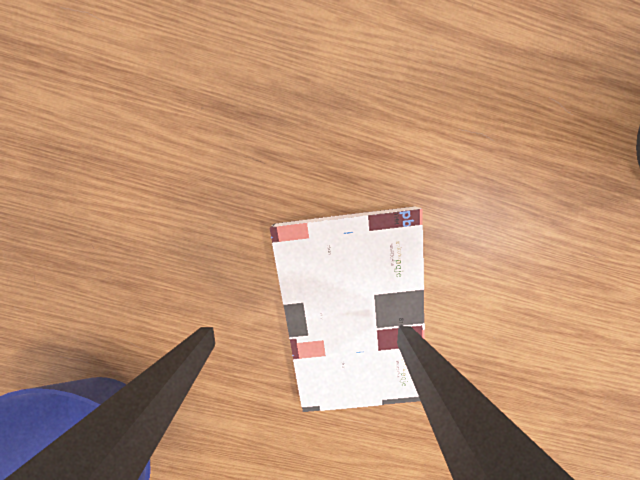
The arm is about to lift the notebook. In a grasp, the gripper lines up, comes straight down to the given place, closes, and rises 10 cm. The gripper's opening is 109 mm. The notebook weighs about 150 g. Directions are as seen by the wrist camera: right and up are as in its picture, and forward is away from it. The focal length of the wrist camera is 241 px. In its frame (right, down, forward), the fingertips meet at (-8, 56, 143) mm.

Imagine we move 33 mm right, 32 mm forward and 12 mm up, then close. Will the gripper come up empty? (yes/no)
no

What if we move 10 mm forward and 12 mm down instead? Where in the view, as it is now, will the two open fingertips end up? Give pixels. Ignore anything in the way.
(221, 348) and (392, 348)
